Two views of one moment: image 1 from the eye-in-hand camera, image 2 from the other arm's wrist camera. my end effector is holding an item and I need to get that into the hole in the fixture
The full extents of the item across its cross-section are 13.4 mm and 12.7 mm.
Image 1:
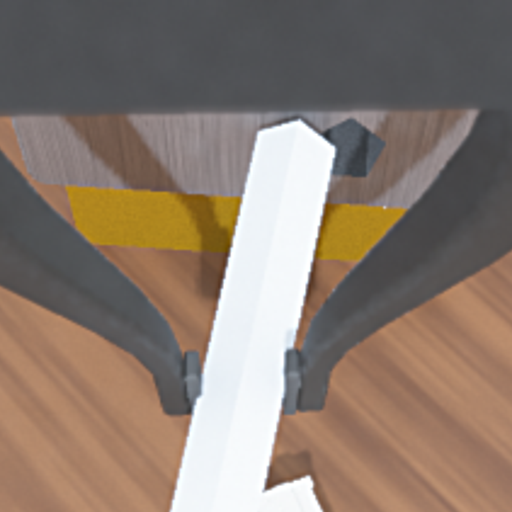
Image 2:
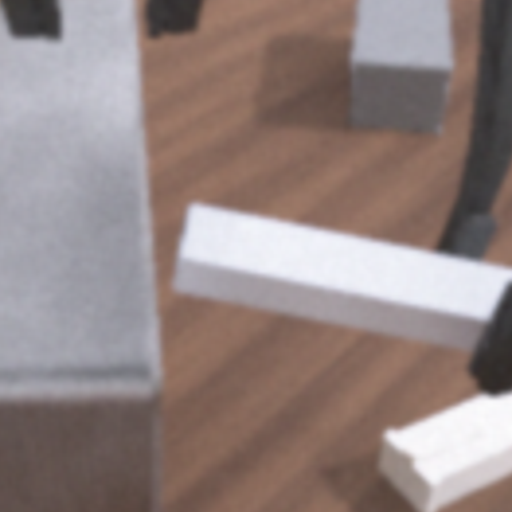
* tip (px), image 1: (296, 148)
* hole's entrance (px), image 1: (347, 150)
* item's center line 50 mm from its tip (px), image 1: (236, 416)
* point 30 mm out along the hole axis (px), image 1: (343, 284)
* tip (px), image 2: (182, 243)
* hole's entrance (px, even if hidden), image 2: (143, 234)
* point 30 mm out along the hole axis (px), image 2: (332, 227)
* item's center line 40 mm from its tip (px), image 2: (445, 297)
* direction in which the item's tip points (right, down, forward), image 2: [-0.98, -0.20, -0.03]
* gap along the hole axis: 5.5 mm
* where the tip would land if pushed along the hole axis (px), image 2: (145, 245)
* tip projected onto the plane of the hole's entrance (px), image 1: (297, 124)
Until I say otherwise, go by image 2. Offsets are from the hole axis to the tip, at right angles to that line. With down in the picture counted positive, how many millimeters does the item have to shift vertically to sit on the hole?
-1.7 mm
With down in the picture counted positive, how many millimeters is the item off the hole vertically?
1.7 mm
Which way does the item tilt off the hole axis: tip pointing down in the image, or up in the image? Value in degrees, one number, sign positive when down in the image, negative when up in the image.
-13
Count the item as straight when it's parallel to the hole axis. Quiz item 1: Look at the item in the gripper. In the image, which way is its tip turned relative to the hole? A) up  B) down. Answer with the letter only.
A
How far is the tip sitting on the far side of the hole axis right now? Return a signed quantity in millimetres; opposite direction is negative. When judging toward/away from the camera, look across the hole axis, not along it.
-10.4
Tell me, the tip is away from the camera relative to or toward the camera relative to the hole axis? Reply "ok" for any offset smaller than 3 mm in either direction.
toward
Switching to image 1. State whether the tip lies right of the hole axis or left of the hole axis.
left
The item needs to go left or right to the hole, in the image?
Right
